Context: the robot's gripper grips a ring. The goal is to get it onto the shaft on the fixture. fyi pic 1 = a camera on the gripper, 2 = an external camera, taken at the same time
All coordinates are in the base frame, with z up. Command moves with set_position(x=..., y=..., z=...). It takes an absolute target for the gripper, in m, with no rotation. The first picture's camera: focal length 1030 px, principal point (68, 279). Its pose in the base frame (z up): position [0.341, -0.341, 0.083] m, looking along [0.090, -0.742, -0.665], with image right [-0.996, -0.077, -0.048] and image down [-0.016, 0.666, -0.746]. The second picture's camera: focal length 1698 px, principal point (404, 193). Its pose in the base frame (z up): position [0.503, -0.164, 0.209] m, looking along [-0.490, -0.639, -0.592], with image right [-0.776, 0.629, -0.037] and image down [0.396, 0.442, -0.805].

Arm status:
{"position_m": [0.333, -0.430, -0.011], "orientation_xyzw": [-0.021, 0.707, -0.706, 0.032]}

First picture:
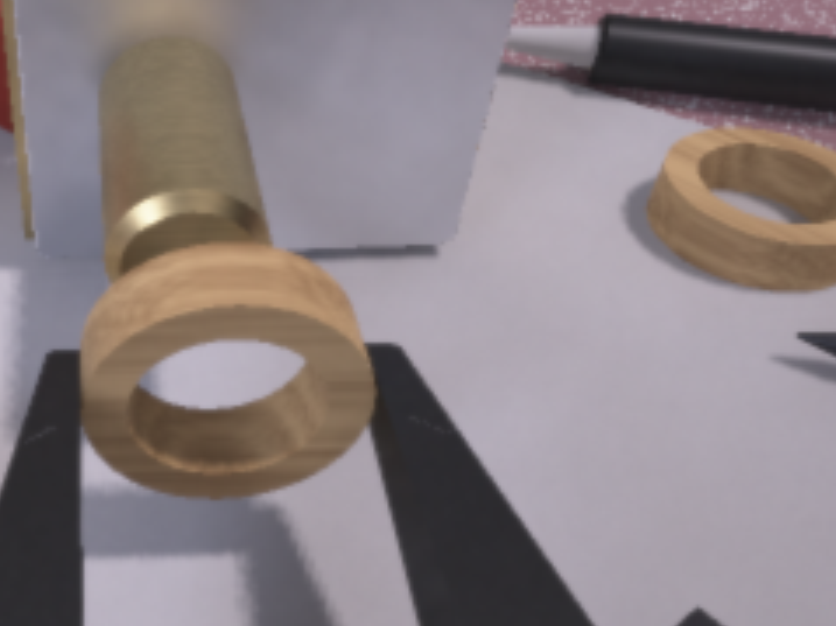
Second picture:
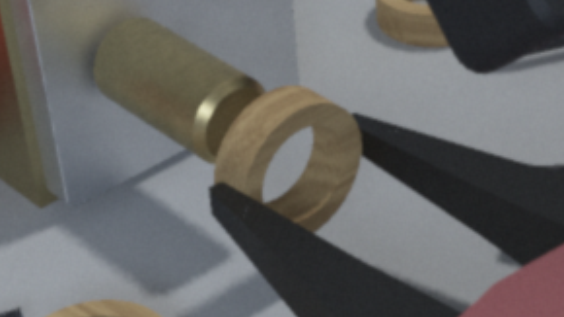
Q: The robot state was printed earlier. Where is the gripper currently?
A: [0.333, -0.430, -0.011]
